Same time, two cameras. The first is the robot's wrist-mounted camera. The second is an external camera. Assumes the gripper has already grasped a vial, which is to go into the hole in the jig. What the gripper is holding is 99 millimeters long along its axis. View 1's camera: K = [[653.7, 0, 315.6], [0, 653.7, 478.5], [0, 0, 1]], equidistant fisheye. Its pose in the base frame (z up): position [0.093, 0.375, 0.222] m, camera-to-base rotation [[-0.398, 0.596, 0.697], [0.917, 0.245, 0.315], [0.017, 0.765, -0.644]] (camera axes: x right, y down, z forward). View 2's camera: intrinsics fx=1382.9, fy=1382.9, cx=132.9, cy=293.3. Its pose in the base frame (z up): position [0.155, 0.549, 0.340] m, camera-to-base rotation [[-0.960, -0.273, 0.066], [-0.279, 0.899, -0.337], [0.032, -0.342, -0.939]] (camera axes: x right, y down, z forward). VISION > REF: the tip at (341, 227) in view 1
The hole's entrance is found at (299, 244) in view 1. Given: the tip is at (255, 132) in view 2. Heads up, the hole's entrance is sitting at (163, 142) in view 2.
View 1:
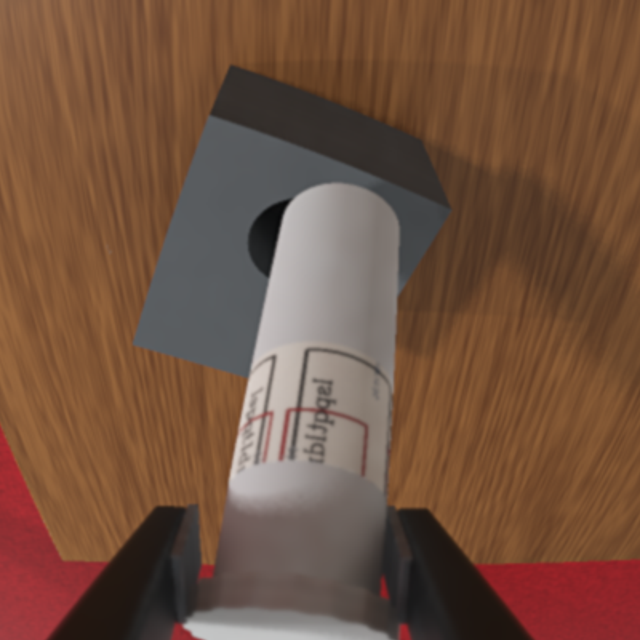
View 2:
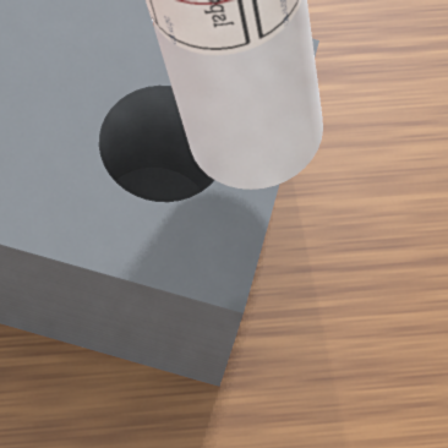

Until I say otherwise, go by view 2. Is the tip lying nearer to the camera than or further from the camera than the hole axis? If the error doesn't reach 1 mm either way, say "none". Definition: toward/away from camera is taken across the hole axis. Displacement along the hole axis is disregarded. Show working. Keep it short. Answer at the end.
View 2: tip at (255, 132), hole at (163, 142)
View 1: tip at (341, 227), hole at (299, 244)
Let g be the gap along the axis, d the offset away from view 2's camera, and s the offset to the right in view 2
s ≈ 19.4 mm
In view 2 it looks 4.3 mm out along the axis: 0.44 g + 0.89 d - 0.06 s = 4.3
In view 1 it looks -4.3 mm out along the axis: 0.49 g - 0.25 d - 0.84 s = -4.3
Solving: g = 22.1 mm, d = -4.8 mm
Answer: nearer

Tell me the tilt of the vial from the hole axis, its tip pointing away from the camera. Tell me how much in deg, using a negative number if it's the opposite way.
-3

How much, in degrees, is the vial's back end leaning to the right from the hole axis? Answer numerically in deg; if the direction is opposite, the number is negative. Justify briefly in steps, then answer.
Tip at (255, 132)
30 mm back along its center line: (238, 50)
If it were straight, that would be at (274, 61)
The difference has a component of 37.1 px to the left
At about 5.25 px/mm, that's 37.1 / 5.25 = 7.1 mm
Its back end leans asin(7.1 / 30) = 14° that way, so its tip points to the right
Answer: -14

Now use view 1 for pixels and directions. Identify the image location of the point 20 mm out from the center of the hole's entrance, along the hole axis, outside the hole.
(299, 281)

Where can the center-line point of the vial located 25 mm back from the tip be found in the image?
(332, 299)

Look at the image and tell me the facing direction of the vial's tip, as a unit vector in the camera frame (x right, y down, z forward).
[0.10, -0.88, 0.47]

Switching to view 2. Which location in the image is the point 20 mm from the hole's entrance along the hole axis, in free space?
(168, 101)

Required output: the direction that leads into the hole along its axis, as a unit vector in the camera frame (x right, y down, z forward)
[-0.03, 0.34, 0.94]

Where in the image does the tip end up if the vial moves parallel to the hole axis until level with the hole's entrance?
(244, 176)

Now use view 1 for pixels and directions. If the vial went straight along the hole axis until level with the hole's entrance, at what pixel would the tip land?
(337, 190)

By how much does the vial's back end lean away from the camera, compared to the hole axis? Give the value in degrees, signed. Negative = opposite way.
12
